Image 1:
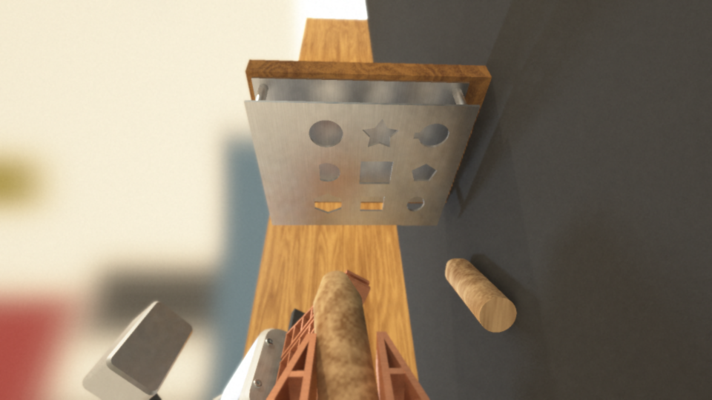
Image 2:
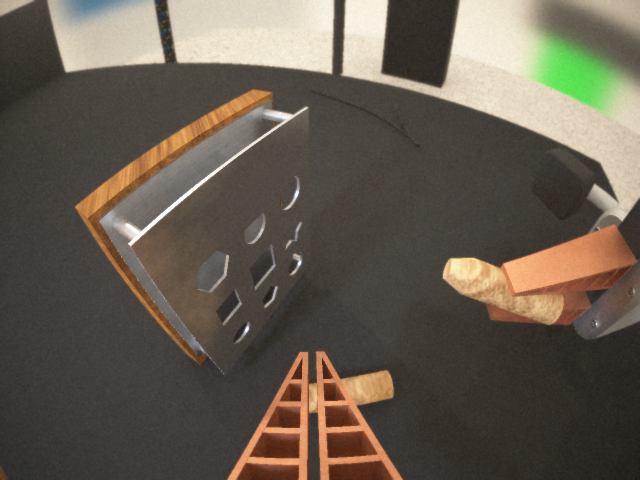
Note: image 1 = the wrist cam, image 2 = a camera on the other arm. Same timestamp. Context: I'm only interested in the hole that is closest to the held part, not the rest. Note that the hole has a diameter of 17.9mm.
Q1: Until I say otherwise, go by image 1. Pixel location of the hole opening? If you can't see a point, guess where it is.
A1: [326, 134]
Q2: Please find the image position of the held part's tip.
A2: [335, 278]
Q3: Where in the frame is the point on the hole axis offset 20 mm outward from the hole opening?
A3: [324, 160]
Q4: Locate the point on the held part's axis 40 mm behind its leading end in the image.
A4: [347, 391]
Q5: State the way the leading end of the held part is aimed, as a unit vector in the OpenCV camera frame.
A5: [-0.14, -0.64, 0.76]
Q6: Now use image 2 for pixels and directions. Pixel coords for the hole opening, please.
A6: [290, 193]
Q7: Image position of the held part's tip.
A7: [447, 268]
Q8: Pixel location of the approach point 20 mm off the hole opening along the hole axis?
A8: [325, 206]
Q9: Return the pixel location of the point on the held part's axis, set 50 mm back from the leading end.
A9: [535, 301]
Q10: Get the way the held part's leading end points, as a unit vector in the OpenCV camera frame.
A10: [-0.93, -0.33, 0.15]
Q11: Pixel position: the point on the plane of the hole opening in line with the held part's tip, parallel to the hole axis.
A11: [288, 204]
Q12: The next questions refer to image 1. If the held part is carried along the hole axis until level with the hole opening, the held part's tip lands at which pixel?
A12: [336, 137]
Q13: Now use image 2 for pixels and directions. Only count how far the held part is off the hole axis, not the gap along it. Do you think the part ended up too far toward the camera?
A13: No
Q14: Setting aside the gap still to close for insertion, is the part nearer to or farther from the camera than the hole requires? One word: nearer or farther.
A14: farther
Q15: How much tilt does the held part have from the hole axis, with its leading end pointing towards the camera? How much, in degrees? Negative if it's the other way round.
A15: 11
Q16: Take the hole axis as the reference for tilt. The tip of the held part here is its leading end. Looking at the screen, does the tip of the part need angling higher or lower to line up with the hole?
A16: Higher
